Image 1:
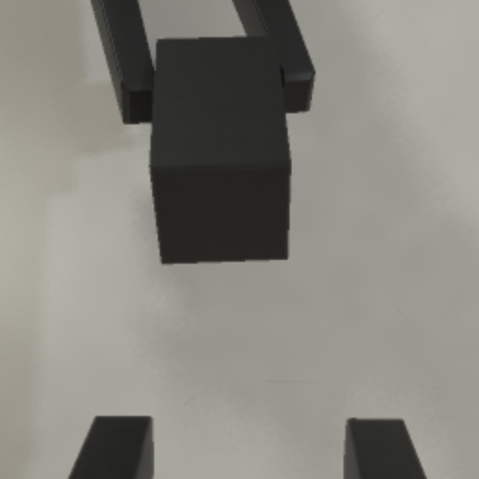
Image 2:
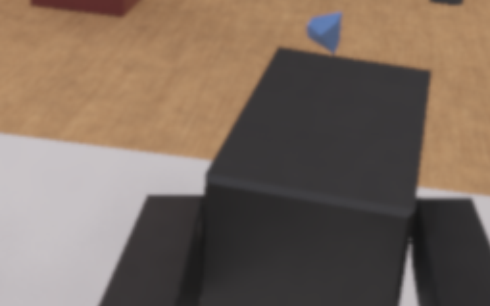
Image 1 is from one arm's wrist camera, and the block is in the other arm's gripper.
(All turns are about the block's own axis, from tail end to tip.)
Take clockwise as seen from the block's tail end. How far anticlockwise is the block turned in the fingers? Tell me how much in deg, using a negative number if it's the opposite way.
-5
